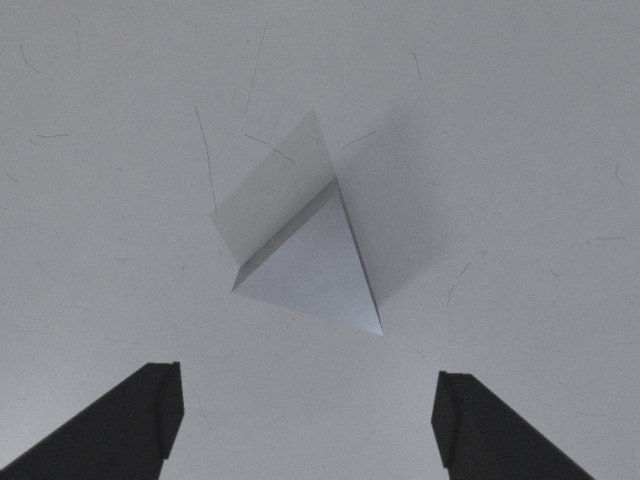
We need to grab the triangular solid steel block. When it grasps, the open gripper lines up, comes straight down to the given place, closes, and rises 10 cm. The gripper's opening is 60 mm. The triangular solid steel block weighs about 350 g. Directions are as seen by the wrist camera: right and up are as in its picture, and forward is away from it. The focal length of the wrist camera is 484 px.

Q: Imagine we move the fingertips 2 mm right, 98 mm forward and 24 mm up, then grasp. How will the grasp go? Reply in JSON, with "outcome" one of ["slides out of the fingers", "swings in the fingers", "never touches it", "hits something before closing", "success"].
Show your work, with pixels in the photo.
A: Open fingertips: [250, 265] and [386, 270]
Their height above the table: 10 mm
Way in: a finger hits the triangular solid steel block at [243, 295].
Answer: {"outcome": "hits something before closing"}

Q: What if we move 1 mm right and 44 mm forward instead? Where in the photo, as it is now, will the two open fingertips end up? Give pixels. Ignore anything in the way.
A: [222, 346] and [404, 352]

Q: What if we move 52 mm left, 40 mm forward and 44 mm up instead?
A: [55, 213] and [243, 220]

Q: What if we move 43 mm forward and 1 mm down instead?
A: [220, 352] and [403, 358]

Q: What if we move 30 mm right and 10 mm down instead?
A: [309, 428] and [560, 436]

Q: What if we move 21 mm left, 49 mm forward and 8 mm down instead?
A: [163, 368] and [340, 374]

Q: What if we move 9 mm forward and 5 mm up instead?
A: [193, 357] and [425, 365]

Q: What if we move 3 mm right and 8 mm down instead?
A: [196, 422] and [447, 431]
